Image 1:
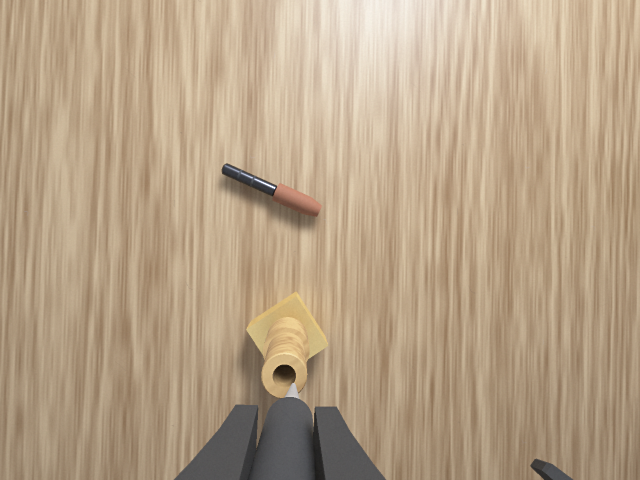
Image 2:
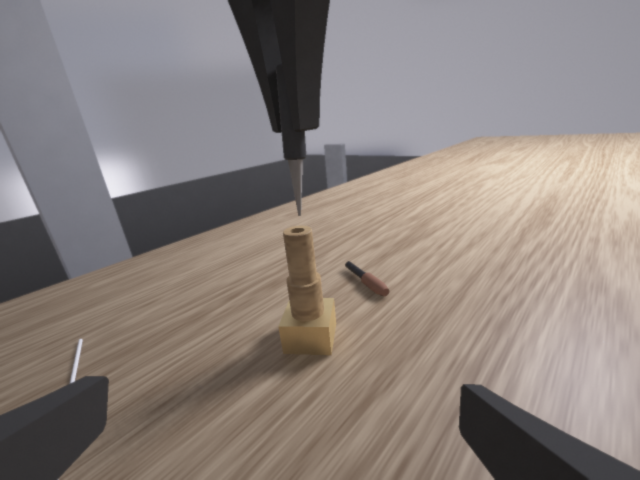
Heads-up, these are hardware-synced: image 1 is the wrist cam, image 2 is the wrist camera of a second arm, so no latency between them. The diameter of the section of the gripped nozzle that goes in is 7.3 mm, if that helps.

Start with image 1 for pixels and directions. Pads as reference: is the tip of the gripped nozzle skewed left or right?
Right
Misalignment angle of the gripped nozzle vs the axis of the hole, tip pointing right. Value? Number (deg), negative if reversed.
2
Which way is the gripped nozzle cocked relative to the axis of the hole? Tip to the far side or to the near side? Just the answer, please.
Far side
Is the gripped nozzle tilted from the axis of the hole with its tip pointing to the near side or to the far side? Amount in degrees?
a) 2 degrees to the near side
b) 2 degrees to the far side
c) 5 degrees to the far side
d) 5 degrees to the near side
c
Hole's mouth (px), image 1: [284, 376]
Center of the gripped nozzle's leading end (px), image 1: [293, 385]
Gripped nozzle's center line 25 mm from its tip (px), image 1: [290, 414]
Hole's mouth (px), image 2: [297, 230]
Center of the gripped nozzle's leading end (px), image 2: [299, 215]
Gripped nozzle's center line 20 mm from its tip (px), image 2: [296, 176]
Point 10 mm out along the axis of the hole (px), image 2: [294, 212]
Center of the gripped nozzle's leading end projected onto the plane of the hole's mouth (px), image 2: [301, 231]
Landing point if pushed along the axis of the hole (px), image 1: [293, 375]
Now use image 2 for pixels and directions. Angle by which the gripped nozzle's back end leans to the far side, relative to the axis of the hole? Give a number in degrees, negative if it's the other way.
5
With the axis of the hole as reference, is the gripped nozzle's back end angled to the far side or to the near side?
Far side
